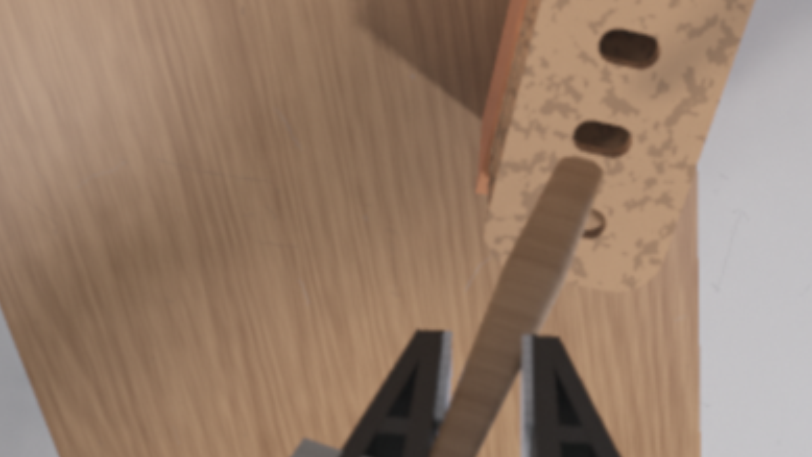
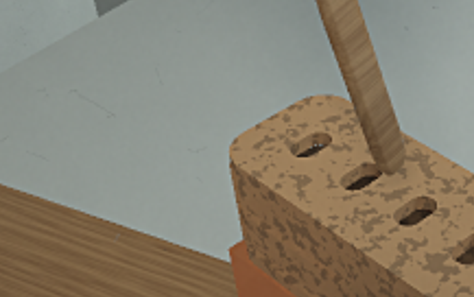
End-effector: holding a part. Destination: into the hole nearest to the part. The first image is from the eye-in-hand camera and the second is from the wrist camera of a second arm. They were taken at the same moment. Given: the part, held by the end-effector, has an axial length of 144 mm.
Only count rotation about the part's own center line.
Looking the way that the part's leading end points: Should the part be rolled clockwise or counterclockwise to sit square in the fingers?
counterclockwise
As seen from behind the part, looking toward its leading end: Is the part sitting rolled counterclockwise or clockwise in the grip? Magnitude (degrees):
10° clockwise
